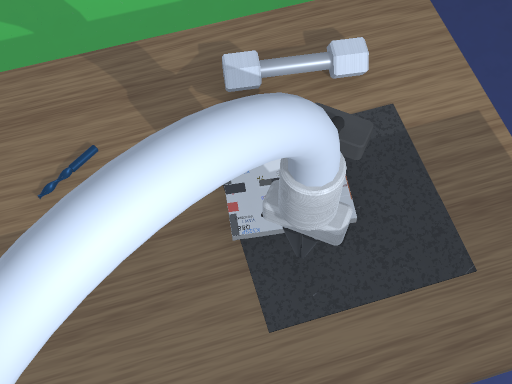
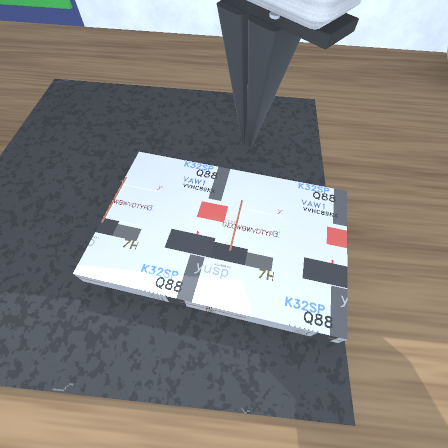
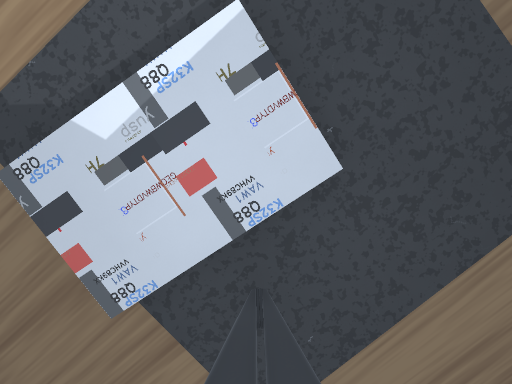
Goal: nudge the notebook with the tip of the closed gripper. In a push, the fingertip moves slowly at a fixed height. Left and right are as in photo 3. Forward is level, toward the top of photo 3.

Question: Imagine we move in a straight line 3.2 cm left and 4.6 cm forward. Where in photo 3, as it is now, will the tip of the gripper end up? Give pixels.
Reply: (203, 214)

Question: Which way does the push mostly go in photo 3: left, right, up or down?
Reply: up

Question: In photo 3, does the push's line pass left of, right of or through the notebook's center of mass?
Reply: Through it

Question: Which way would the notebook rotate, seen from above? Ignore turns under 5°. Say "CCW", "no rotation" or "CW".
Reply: no rotation

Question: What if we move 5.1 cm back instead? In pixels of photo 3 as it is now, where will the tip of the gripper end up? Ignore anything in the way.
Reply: (258, 370)

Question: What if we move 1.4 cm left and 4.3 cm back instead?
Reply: (235, 357)

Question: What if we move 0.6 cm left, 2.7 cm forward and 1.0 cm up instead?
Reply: (248, 253)
